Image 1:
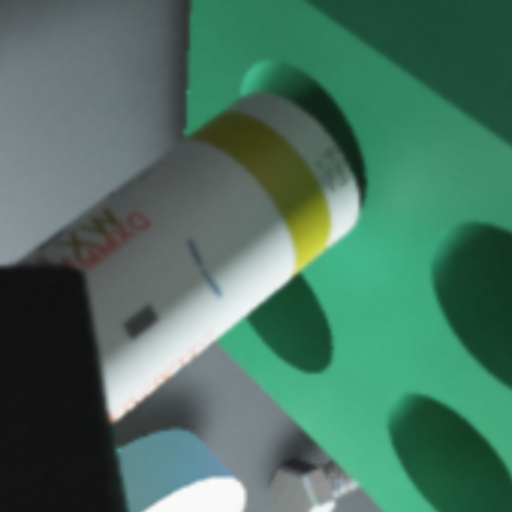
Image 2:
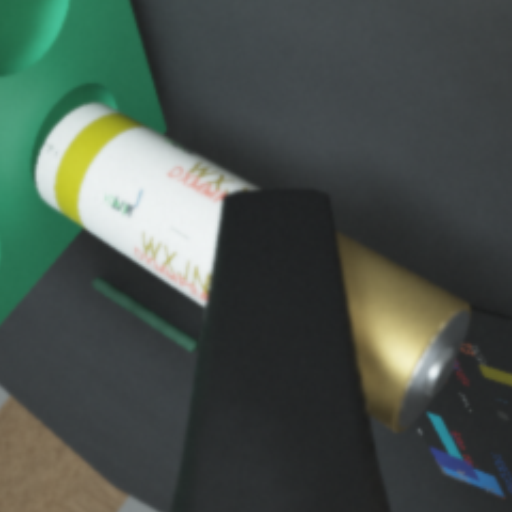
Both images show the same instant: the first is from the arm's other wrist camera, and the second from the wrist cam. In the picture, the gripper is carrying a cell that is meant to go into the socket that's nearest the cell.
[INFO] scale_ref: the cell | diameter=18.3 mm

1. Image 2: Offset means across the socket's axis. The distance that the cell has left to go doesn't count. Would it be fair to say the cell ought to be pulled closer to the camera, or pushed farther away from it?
pushed
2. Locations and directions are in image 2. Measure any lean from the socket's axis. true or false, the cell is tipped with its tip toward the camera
false
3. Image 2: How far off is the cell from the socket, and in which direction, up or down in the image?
1.7 mm down
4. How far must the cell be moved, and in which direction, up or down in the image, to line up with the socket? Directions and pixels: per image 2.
1.7 mm up
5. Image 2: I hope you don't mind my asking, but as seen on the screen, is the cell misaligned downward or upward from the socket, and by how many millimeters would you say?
Downward, 1.7 mm
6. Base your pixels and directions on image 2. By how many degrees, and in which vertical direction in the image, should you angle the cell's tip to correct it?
3° down
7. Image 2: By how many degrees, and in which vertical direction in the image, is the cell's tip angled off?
3° up
